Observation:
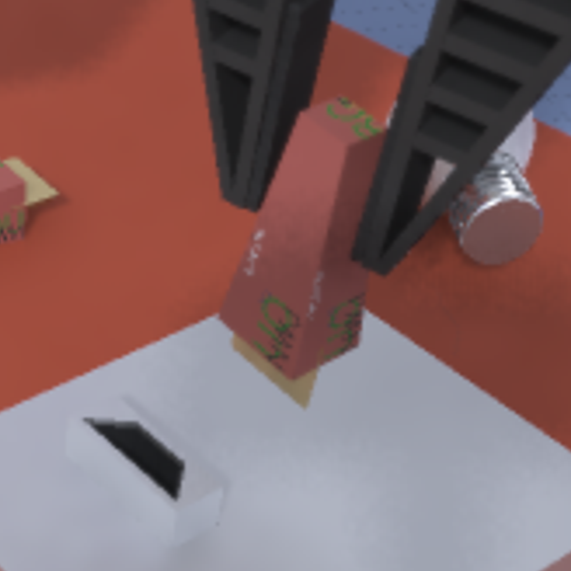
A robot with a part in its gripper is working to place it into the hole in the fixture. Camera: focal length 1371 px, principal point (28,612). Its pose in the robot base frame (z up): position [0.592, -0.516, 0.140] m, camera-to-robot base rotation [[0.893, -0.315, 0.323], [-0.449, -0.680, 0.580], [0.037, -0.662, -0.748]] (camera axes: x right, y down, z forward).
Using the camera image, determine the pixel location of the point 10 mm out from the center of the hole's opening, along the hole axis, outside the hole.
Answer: (152,391)
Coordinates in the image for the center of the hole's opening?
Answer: (144,450)
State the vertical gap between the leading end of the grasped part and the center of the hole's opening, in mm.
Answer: 11.7
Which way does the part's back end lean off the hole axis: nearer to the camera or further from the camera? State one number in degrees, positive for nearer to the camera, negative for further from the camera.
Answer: 4
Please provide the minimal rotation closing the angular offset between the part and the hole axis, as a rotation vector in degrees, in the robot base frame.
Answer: [-4, 1, 0]
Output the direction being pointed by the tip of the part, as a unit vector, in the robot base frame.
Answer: [0.02, 0.07, -1.00]
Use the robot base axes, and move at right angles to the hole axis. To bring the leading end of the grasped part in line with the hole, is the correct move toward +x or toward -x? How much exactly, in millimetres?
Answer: 15.1 mm -x
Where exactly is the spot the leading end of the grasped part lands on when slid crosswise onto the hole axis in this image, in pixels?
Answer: (153,381)
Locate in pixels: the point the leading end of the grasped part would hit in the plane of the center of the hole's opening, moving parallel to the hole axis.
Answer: (261,443)
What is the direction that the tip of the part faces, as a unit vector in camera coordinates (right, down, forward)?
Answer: [-0.05, 0.61, 0.79]
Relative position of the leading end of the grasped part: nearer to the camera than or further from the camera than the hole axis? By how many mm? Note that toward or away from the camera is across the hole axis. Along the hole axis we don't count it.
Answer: 5.2 mm further
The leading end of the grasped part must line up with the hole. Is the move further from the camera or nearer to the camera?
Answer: nearer
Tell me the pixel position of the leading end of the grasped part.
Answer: (276,374)
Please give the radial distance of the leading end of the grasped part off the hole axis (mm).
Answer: 16.0
